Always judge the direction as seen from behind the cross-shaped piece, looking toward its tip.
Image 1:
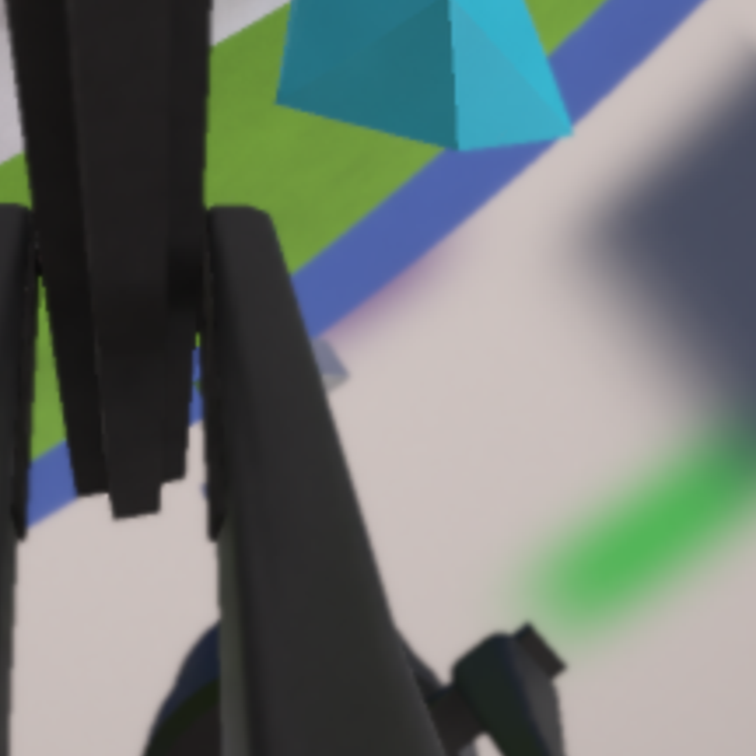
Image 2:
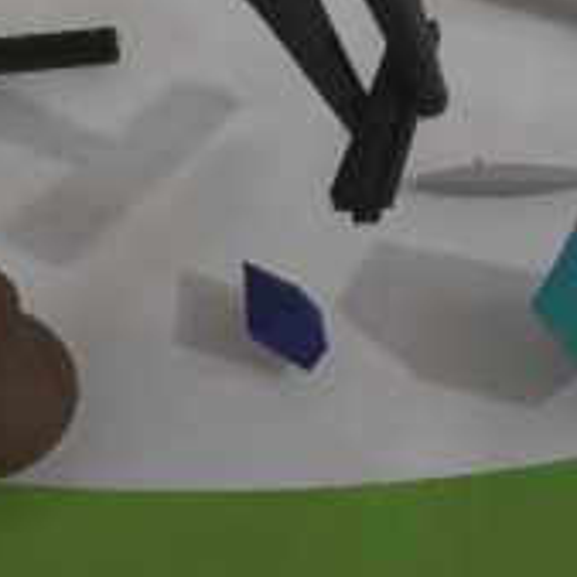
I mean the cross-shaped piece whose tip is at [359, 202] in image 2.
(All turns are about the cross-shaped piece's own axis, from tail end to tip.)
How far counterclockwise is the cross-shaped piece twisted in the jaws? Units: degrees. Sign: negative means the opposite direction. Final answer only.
10
